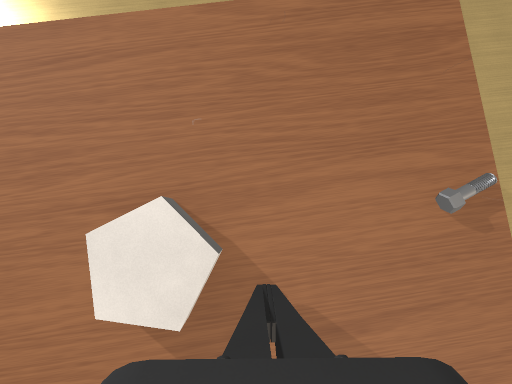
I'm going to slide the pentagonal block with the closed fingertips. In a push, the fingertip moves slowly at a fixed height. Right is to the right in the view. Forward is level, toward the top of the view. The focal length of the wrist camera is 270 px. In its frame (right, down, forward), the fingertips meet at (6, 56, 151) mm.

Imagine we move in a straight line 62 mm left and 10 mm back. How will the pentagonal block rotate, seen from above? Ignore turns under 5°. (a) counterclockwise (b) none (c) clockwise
c
